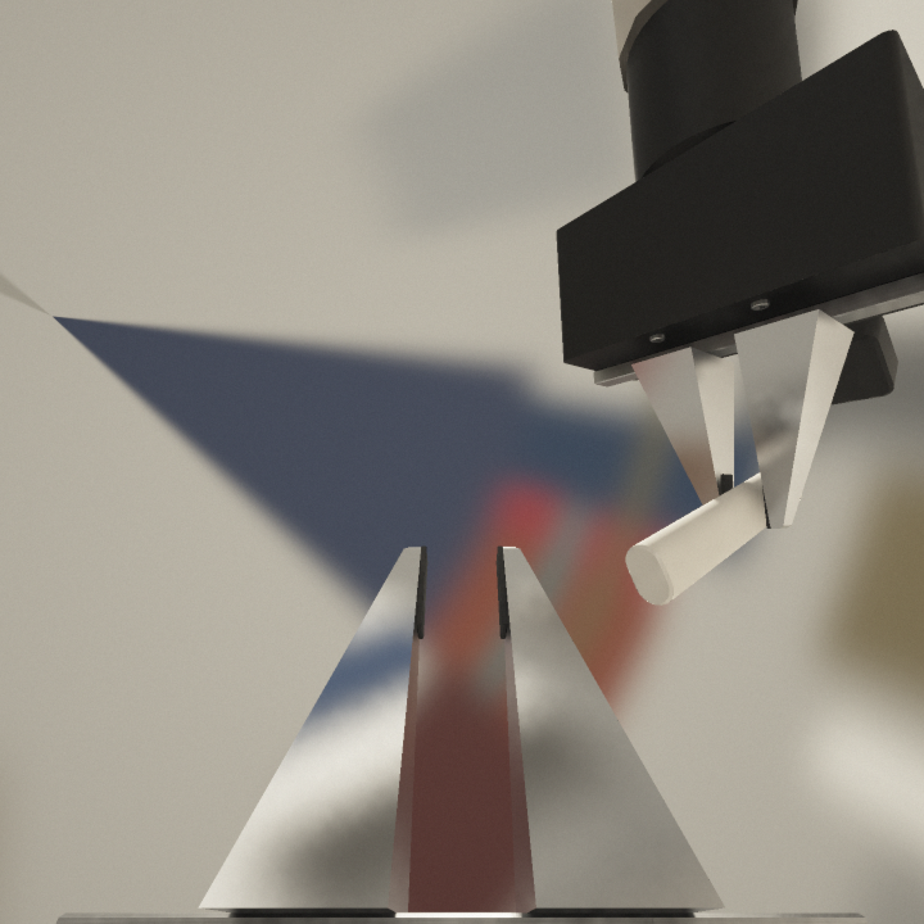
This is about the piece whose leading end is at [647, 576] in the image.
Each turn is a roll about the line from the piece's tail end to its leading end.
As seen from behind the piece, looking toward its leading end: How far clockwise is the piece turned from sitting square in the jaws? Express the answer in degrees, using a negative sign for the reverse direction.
12.8
